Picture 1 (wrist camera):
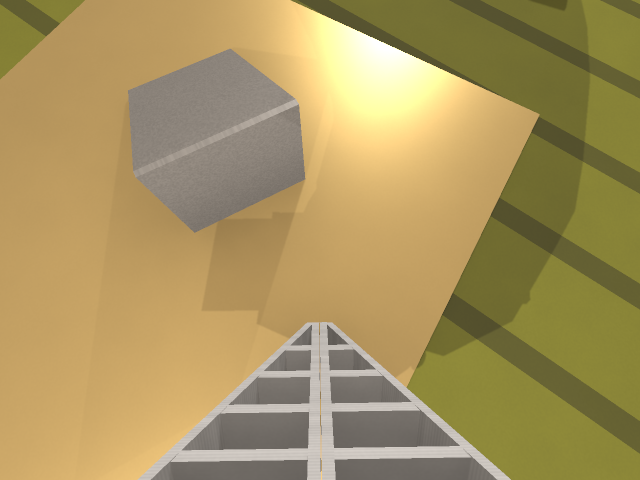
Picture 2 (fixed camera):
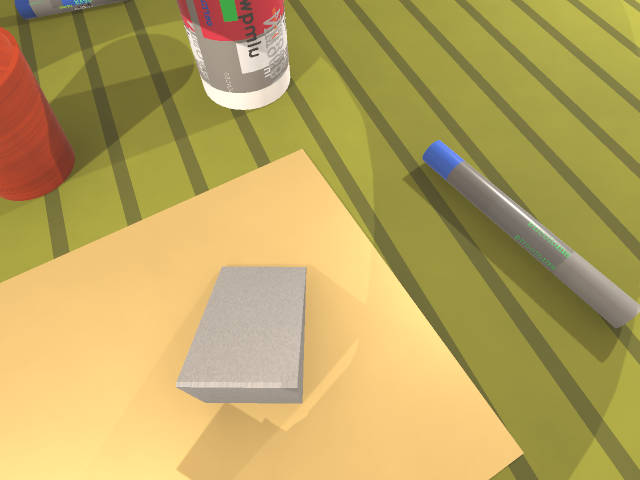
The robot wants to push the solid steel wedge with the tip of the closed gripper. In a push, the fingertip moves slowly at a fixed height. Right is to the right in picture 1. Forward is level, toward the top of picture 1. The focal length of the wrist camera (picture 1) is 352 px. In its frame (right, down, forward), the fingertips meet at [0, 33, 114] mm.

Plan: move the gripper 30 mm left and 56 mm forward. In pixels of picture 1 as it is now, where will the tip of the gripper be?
[240, 184]

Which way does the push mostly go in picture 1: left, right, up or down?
up

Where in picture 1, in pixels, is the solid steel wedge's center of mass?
[214, 132]

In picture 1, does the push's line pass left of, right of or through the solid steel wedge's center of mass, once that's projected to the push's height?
Through it

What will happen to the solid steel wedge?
It slides along with almost no turn.

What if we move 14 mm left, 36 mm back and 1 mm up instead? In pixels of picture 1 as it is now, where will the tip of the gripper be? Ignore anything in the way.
[273, 471]
